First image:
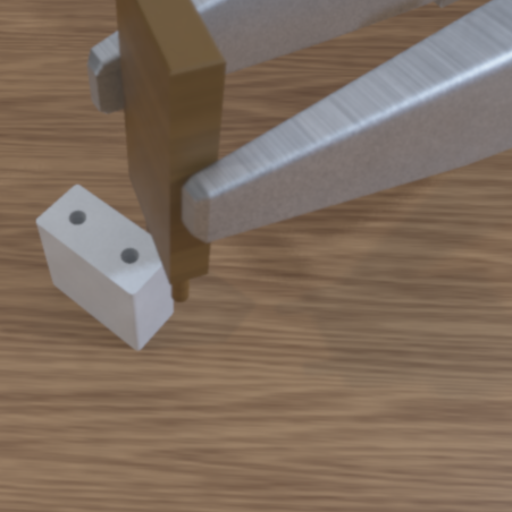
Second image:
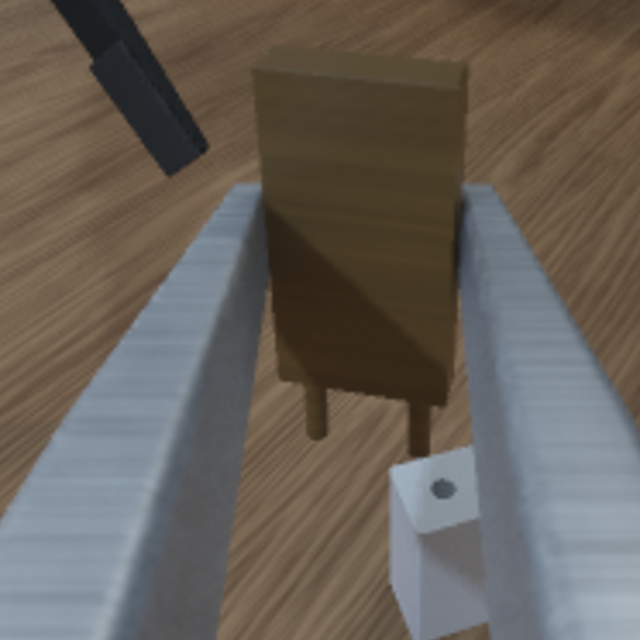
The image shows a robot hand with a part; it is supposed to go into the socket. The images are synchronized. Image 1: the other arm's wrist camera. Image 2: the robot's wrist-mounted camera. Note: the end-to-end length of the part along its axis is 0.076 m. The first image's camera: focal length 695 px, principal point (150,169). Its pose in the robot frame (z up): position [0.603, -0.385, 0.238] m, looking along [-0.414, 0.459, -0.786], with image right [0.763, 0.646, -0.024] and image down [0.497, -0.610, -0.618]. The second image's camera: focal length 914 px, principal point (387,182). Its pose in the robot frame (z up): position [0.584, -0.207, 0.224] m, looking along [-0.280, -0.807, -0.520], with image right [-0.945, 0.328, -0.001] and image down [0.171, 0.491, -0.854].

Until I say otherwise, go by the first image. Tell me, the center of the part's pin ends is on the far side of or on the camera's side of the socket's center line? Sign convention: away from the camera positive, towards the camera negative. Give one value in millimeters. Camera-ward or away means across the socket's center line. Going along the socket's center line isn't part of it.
-19
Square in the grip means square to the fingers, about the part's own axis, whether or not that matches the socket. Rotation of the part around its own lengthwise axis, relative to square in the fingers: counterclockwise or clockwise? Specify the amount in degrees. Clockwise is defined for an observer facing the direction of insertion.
13° clockwise
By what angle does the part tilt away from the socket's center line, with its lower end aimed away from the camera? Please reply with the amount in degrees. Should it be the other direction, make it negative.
0
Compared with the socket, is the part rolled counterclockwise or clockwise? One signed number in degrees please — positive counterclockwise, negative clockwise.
-32
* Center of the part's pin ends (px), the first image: (166,261)
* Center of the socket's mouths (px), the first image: (103,236)
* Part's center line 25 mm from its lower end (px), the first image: (166,199)
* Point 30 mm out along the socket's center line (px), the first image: (93,167)
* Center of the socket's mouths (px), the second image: (487,476)
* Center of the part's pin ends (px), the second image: (367,443)
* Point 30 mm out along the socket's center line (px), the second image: (497,362)
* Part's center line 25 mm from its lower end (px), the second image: (366,339)
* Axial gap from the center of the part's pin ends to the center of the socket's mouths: 16 mm
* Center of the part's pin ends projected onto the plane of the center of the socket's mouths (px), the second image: (368,500)
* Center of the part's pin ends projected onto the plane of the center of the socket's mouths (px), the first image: (167,292)
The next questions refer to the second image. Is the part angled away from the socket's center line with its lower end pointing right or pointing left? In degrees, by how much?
0°
